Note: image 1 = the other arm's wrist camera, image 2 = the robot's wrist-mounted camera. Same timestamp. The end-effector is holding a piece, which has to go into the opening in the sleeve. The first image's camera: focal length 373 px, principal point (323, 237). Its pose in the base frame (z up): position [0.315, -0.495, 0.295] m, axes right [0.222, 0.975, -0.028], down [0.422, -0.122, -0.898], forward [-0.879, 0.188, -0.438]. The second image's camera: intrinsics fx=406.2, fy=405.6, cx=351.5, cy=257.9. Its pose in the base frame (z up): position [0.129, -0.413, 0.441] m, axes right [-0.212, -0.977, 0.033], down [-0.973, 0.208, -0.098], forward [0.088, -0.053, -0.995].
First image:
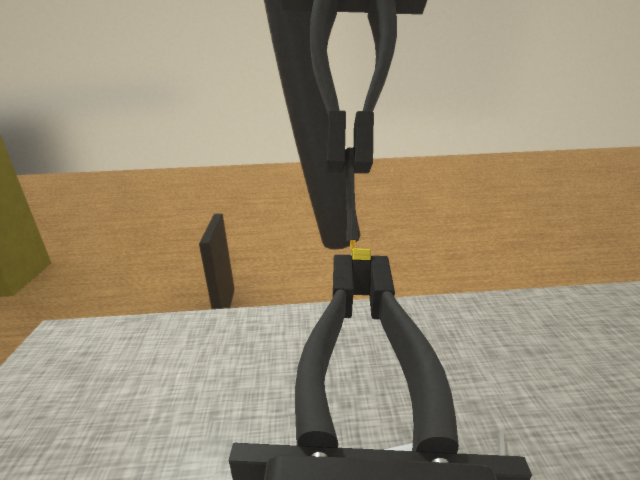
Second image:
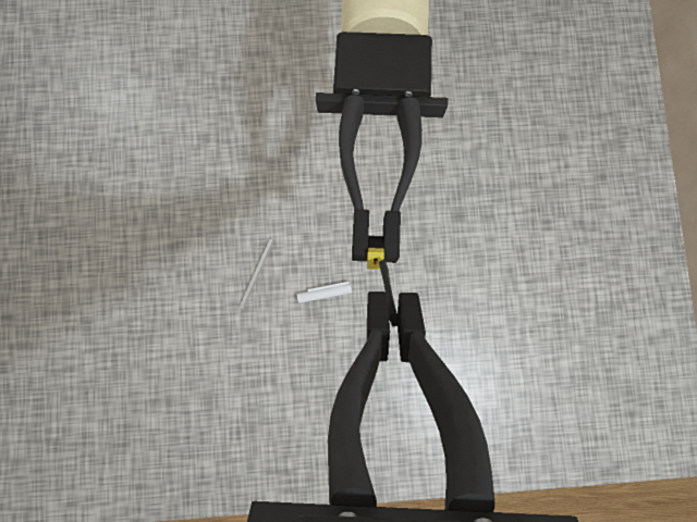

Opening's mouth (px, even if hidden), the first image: (361, 250)
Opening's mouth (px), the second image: (375, 261)
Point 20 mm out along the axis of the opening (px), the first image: (361, 213)
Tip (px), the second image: (382, 262)
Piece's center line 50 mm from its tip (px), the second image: (392, 312)

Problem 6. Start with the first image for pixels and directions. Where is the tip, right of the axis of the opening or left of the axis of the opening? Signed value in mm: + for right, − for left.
-4
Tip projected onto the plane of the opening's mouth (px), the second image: (382, 261)
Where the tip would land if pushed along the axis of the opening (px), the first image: (352, 249)

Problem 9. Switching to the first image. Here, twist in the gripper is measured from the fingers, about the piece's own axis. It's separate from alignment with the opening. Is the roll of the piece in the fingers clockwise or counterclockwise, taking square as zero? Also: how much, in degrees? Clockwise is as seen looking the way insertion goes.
Unclear from this view: somewhere between 11° counterclockwise and 52° counterclockwise. I'd look again from closer, or from another side.
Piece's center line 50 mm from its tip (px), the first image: (349, 160)
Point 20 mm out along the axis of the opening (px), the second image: (375, 279)

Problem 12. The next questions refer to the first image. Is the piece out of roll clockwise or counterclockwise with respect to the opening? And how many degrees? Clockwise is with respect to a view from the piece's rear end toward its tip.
Can't tell exactly from this view: probably between 3° clockwise and 38° counterclockwise. I'd look again from closer, or from another side.
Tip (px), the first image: (352, 249)

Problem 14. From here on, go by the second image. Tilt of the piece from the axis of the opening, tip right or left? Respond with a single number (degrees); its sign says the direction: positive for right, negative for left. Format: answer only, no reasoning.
-4

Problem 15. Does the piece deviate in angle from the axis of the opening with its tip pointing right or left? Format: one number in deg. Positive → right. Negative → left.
-4

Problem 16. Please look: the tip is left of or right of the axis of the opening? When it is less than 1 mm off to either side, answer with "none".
Right

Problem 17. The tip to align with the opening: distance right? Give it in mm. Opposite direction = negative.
-4
